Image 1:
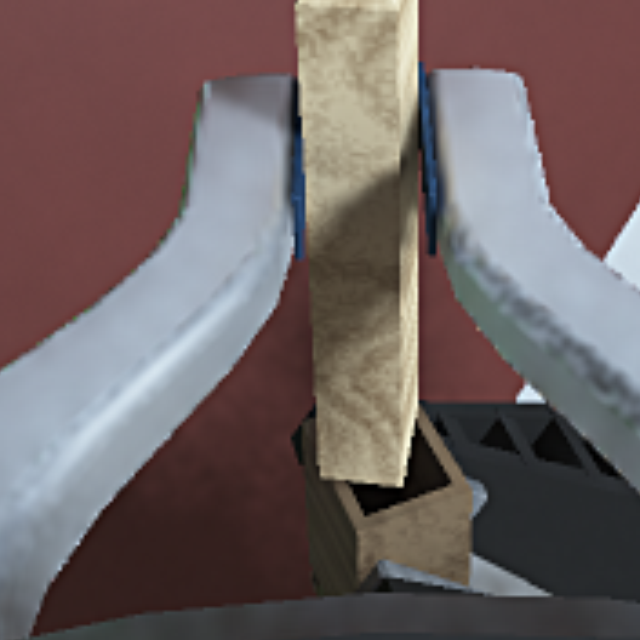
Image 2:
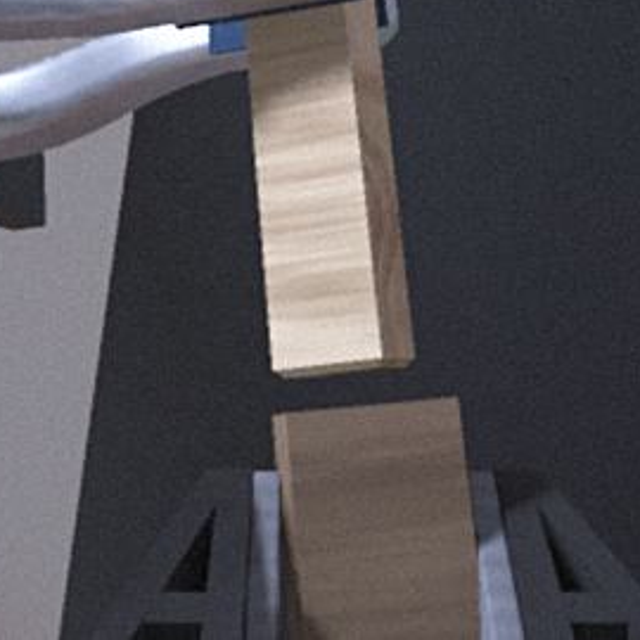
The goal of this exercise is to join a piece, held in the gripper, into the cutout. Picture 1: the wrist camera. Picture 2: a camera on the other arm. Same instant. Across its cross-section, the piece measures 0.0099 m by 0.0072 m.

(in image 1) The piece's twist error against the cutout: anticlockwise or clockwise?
The twist error is clockwise.
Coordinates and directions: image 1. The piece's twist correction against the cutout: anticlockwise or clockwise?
The twist correction is anticlockwise.
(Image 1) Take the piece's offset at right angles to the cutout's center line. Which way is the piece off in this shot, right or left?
It's off to the left.
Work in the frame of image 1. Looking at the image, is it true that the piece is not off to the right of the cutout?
Yes
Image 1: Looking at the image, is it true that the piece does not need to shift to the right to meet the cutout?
No
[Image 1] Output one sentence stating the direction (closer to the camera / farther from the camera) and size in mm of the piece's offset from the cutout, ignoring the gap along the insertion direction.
The piece is 1.4 mm closer to the camera.
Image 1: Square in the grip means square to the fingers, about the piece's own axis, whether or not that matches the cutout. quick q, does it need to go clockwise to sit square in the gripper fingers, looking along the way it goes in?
no
